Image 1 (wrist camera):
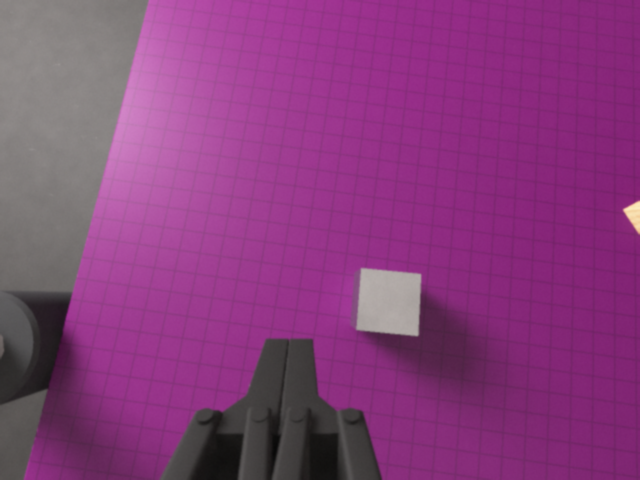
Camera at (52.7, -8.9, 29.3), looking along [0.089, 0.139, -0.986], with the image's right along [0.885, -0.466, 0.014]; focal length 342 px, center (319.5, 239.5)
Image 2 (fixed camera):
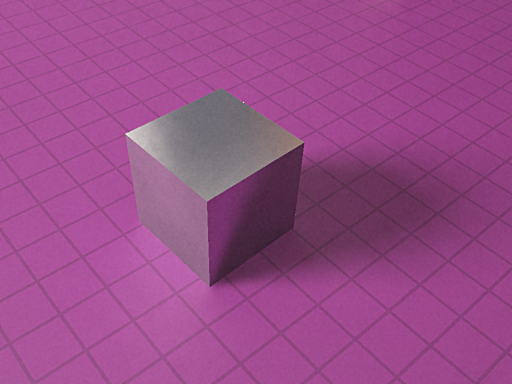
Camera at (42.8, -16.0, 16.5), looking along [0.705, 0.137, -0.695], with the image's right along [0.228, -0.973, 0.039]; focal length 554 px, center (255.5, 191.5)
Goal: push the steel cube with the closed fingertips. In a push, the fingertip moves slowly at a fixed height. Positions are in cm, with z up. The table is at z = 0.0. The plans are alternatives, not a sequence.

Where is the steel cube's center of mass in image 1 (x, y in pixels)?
(383, 301)

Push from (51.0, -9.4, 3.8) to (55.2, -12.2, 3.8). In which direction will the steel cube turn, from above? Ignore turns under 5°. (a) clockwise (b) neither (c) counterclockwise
c

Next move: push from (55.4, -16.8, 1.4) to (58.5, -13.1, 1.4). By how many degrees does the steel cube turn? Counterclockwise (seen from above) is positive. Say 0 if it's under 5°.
29

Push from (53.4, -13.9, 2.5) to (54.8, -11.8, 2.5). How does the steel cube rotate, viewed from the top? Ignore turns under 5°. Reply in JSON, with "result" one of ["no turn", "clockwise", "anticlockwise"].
{"result": "clockwise"}
